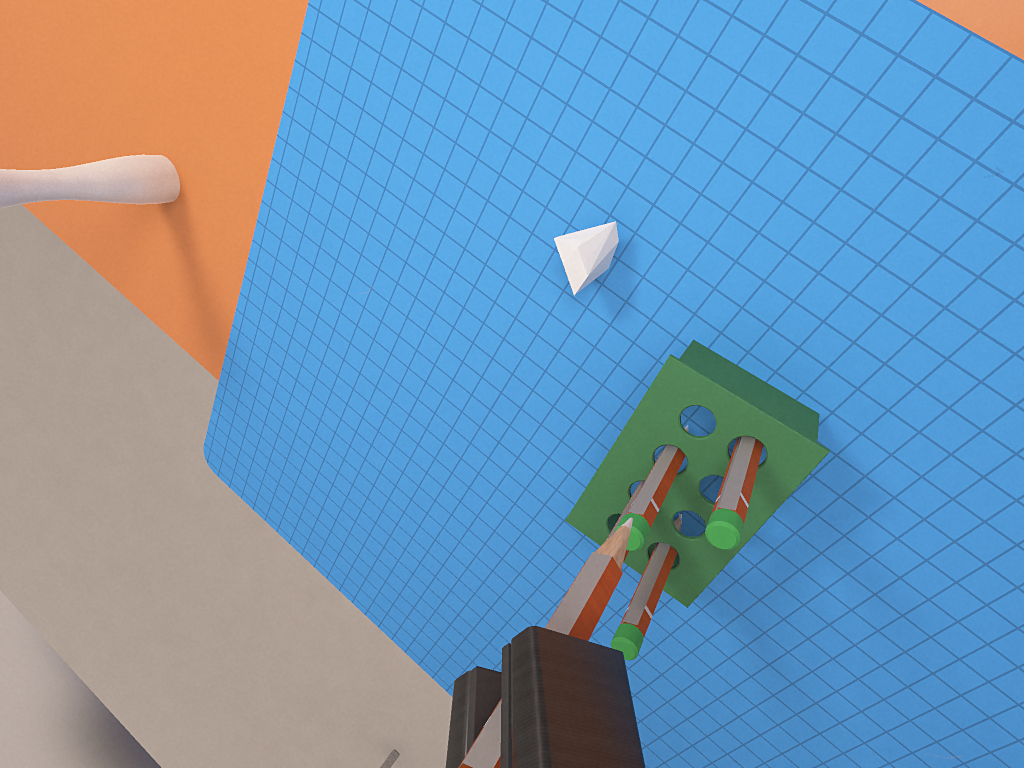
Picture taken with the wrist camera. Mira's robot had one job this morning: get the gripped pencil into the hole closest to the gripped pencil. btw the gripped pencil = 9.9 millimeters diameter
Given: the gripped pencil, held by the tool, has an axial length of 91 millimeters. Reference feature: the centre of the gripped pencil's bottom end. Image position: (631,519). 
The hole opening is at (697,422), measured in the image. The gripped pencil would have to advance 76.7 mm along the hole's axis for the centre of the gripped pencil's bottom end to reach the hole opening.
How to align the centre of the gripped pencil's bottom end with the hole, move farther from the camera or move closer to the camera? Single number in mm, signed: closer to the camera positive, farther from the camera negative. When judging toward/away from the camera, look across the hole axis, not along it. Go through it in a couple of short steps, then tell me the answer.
Leading end at (631,519), hole at (697,422)
Gap along the axis ≈ 76.7 mm
Pushed straight in, it lands at (689,413)
Its miss has a component of 5.2 px closer to the camera
Scale that way ≈ 2.36 px/mm
Offset = 5.2 / 2.36 = 2.2 mm
Final answer: -2.2
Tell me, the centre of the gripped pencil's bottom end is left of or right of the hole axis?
Left
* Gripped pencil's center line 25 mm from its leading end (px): (600,574)
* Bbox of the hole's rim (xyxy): [679, 406, 715, 438]
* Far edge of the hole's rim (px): (689,436)
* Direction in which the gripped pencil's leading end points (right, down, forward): [0.47, -0.34, 0.82]
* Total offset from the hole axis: 4.7 mm
